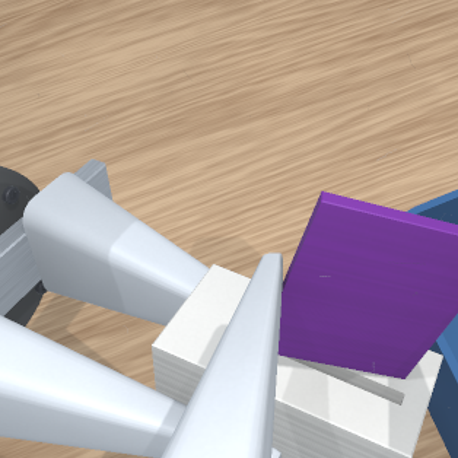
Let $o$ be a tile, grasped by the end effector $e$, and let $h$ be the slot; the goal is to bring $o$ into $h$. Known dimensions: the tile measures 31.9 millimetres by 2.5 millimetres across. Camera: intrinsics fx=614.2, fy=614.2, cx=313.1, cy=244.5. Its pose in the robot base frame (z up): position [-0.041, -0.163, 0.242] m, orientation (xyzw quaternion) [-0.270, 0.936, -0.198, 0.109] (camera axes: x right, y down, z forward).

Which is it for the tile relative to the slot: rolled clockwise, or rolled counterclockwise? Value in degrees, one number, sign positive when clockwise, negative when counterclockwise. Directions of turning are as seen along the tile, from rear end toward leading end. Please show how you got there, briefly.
Across its leading end, its midline runs from (257, 346) to (403, 374)
Matched to the slot, that would run from (264, 324) to (401, 398)
So it's rolled about 21° counterclockwise
Answer: -21

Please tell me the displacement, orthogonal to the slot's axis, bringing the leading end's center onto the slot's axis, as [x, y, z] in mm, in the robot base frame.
[0.1, 0.1, 0.1]

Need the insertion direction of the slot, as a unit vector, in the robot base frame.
[0.00, 0.40, -0.92]

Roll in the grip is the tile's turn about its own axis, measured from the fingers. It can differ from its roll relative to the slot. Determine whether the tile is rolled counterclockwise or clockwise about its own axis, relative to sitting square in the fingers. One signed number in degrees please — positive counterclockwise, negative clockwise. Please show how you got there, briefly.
Across its leading end, its midline runs from (257, 346) to (403, 374)
Square in the fingers, that would run from (257, 347) to (403, 374)
So it's rolled about 1° clockwise
Answer: -1

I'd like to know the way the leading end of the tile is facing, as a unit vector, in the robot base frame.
[0.16, 0.45, -0.88]
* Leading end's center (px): (332, 360)
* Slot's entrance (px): (329, 369)
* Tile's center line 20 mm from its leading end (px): (366, 304)
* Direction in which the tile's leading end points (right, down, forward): [-0.29, 0.65, 0.70]
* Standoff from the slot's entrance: 2.9 mm
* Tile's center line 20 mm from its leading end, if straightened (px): (348, 298)
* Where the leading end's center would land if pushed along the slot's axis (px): (330, 368)
